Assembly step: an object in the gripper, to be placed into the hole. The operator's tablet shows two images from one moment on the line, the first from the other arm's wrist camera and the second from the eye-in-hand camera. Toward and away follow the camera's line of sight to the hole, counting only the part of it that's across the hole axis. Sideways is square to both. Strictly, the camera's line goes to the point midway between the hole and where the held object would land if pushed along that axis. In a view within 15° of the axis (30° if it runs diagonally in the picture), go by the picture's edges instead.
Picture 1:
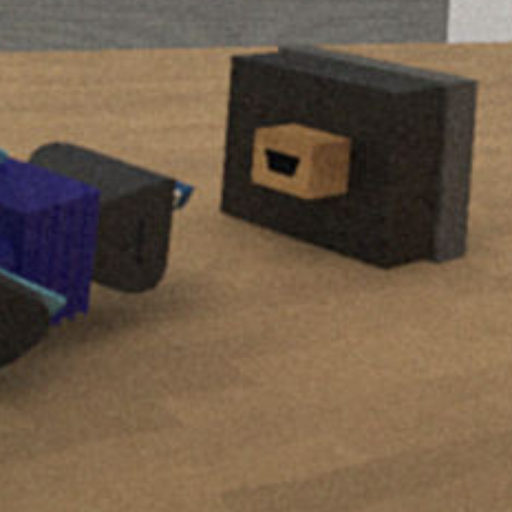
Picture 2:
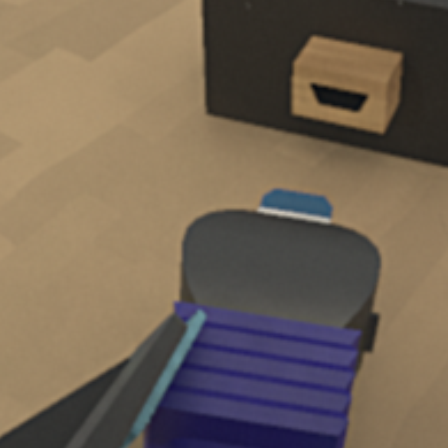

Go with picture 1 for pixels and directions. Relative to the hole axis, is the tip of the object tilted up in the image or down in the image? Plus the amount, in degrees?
Up, 6°

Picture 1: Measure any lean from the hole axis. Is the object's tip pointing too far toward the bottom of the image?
No

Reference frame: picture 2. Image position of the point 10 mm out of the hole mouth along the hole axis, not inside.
(320, 129)

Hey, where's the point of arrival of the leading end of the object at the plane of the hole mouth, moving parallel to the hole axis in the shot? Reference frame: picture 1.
(288, 171)

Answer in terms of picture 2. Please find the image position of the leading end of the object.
(299, 199)

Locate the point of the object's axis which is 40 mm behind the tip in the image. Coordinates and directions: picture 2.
(249, 420)

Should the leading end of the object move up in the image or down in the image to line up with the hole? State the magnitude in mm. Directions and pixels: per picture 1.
Up, 1.8 mm

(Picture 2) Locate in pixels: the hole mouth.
(338, 98)

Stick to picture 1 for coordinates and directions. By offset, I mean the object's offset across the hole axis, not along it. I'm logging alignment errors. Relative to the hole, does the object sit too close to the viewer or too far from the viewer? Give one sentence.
It sits too close to the viewer.

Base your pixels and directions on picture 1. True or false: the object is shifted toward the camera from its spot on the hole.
True

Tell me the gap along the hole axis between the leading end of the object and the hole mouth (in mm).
27.6 mm

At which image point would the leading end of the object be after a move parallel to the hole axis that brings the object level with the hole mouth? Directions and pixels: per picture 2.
(350, 106)

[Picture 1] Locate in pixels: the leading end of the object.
(177, 189)

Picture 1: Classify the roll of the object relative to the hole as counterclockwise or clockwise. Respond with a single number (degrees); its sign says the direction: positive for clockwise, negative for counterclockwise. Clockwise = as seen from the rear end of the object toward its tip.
5

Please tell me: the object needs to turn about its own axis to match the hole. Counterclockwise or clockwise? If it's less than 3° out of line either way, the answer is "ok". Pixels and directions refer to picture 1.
Counterclockwise

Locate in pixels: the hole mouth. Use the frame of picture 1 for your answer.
(281, 163)

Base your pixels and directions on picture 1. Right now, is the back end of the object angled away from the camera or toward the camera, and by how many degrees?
Toward the camera, 10 degrees

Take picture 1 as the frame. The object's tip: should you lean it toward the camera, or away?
toward

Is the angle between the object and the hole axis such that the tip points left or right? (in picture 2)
Left

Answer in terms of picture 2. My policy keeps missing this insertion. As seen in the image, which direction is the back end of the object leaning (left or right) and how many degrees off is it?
Right, 12 degrees
